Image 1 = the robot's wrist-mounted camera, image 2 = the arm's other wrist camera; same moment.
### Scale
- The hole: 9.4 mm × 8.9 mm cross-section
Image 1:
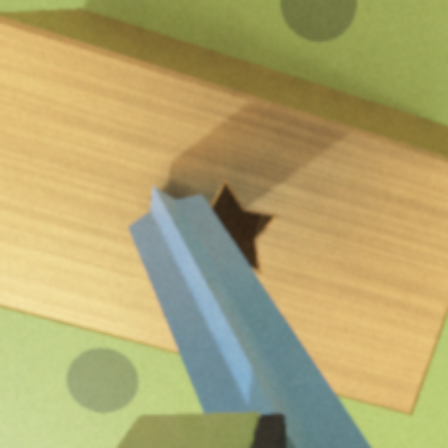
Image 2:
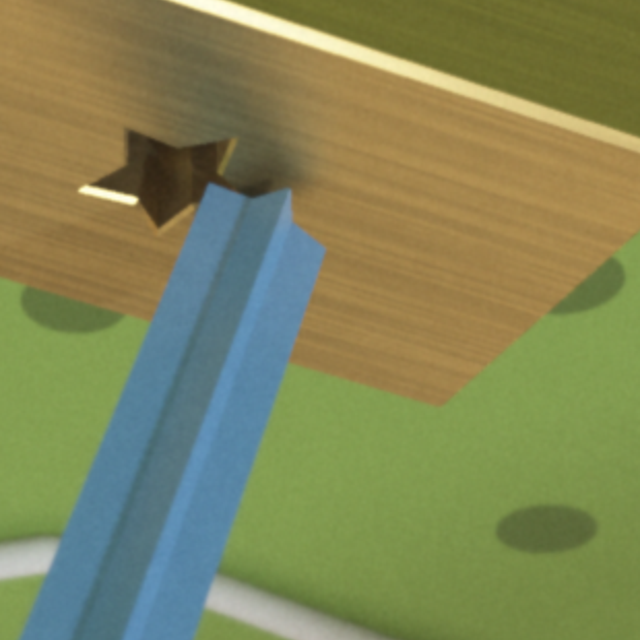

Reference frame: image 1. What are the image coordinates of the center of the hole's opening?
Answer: (227, 232)
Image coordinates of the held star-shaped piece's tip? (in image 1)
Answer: (169, 219)
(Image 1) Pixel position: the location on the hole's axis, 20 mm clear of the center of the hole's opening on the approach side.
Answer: (206, 293)
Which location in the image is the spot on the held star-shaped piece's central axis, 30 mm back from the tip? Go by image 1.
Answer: (243, 358)
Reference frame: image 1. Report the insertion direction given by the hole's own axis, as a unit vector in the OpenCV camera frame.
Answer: [-0.09, -0.27, 0.96]
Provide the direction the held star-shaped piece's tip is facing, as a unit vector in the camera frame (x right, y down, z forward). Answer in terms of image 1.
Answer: [-0.38, -0.36, 0.85]
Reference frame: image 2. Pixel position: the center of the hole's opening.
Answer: (170, 181)
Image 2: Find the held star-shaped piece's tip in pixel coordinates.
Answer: (260, 222)
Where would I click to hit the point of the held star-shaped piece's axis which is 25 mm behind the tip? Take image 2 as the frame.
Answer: (135, 550)
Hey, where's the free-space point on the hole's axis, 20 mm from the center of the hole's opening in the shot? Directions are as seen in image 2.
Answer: (171, 483)
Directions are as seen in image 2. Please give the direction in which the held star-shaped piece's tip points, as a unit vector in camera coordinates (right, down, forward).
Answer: [0.39, -0.61, 0.69]
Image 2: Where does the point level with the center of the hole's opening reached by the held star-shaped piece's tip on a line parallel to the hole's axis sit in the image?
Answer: (259, 207)
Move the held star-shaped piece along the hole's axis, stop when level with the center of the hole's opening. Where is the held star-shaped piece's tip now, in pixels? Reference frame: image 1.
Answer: (170, 217)
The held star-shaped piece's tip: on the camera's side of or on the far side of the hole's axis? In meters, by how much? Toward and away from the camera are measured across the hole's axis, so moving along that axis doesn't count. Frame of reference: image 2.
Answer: far side, 0.0026 m
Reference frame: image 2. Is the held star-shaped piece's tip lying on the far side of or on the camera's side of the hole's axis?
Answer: far side
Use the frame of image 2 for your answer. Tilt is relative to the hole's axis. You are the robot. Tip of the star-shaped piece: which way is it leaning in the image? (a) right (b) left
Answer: a
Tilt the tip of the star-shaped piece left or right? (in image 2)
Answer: Left
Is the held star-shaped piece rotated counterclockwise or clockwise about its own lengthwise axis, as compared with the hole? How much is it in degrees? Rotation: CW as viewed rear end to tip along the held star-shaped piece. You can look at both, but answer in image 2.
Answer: counterclockwise, 20°
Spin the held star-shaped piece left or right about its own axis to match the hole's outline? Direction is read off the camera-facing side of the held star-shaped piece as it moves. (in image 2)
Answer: right
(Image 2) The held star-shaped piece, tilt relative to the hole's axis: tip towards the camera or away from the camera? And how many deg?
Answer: away, 10°
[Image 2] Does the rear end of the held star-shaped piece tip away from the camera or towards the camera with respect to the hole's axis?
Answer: towards
